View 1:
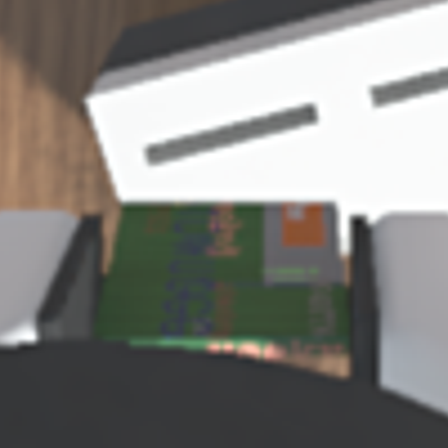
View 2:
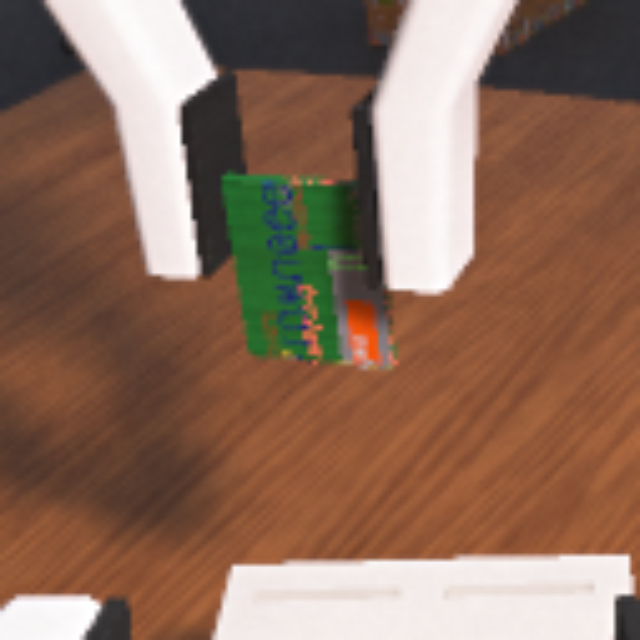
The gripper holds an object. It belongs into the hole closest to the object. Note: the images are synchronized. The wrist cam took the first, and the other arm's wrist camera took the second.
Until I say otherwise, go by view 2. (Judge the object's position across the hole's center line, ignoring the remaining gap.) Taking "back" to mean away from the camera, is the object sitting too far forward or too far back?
too far back
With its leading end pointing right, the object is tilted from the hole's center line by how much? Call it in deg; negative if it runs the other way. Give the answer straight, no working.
1
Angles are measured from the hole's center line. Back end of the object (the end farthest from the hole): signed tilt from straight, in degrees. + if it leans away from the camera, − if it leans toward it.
-6°
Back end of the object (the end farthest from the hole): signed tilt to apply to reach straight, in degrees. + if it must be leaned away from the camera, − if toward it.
6°
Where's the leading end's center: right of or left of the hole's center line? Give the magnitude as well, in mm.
Right, 3.5 mm
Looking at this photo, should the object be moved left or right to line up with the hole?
It should be moved left.
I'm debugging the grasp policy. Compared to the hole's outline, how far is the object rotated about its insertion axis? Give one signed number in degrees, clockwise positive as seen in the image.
15°
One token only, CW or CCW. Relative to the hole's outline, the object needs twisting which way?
CCW
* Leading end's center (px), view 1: (230, 207)
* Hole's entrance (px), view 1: (230, 134)
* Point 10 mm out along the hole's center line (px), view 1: (226, 154)
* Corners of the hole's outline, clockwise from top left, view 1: (140, 146), (315, 100), (321, 123), (147, 168)
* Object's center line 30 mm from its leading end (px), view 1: (222, 337)
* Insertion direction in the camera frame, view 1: [0.00, -0.37, 0.93]
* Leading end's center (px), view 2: (321, 359)
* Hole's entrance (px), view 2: (326, 594)
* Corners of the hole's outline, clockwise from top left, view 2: (254, 591), (401, 586), (400, 597), (252, 602)
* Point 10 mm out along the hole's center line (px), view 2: (321, 544)
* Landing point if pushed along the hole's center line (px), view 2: (346, 585)
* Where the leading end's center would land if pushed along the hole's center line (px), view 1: (246, 111)
